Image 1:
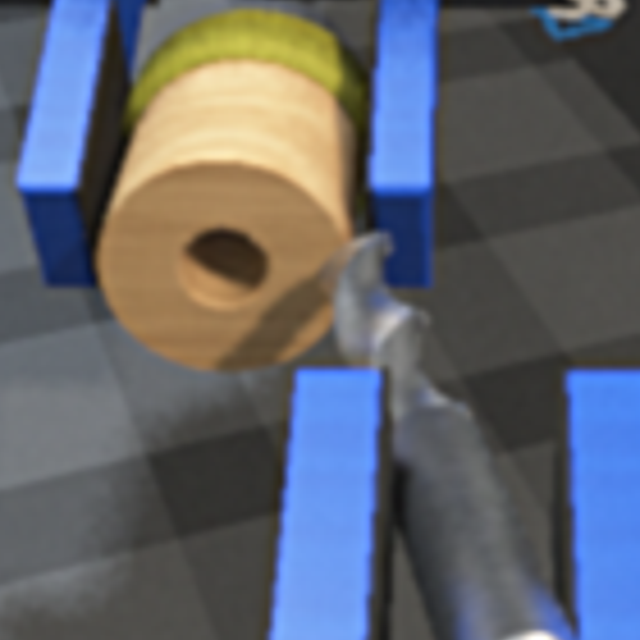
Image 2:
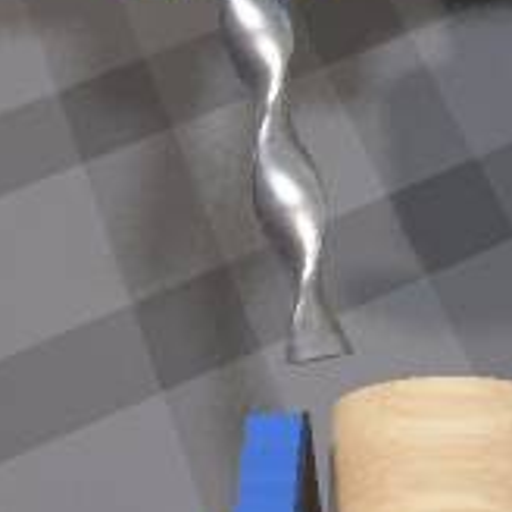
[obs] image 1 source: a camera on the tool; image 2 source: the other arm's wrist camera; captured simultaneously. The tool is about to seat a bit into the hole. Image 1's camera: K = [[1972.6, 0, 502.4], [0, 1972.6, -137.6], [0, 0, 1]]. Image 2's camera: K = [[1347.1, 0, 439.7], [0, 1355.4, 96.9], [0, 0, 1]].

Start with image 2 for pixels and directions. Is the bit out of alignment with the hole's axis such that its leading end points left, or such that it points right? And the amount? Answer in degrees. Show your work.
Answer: Leading end at (320, 358)
30 mm back along its center line: (256, 23)
If it were straight, that would be at (327, 48)
The difference has a component of 66.5 px left
At about 10.92 px/mm, that's 66.5 / 10.92 = 6.1 mm
Its back end leans asin(6.1 / 30) = 12° that way, so its leading end points right
Answer: 12° right
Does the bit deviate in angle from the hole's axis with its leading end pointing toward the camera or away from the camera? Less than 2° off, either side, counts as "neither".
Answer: away
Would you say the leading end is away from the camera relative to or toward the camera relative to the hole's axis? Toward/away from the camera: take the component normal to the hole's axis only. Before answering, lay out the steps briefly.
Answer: Image 2: leading end at (320, 358), hole at (445, 411)
Image 1: leading end at (354, 259), hole at (223, 268)
Let g be the gap along the axis, d the offset away from image 2's camera, and s the offset to the right in image 2
s ≈ -10.5 mm
In image 2 it looks 4.5 mm out along the axis: 0.96 g - 0.27 d - 0.01 s = 4.5
In image 1 it looks -2.4 mm out along the axis: 0.56 g + 0.8 d + 0.22 s = -2.4
Solving: g = 3.8 mm, d = -2.8 mm
Answer: toward
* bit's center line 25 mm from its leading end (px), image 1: (406, 393)
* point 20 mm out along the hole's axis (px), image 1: (188, 432)
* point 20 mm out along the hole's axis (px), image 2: (440, 194)
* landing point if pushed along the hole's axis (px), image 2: (318, 403)
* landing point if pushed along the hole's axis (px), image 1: (357, 232)
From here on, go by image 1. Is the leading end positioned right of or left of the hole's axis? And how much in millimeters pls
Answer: 9.7 mm right
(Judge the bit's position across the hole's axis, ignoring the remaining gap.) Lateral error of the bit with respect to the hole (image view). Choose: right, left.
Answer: Right
